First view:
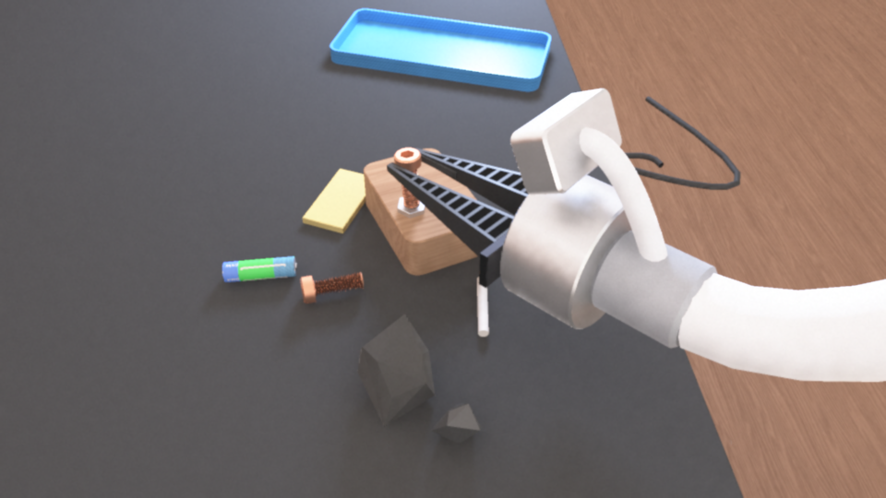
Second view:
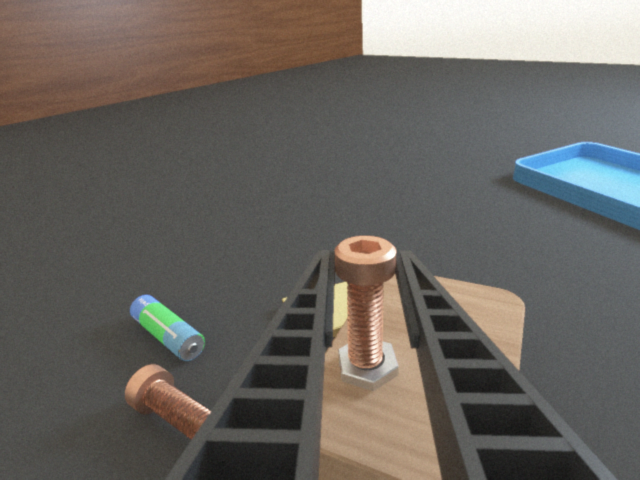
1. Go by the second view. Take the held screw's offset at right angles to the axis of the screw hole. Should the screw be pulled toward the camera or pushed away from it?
pushed

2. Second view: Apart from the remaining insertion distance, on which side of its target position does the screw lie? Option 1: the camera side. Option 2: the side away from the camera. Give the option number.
1

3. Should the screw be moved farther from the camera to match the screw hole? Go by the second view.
Yes

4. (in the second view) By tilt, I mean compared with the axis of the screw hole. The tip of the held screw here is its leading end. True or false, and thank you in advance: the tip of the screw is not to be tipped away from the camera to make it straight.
False

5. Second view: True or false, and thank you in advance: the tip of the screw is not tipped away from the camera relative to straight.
True

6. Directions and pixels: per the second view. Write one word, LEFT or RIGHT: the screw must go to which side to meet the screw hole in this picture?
RIGHT
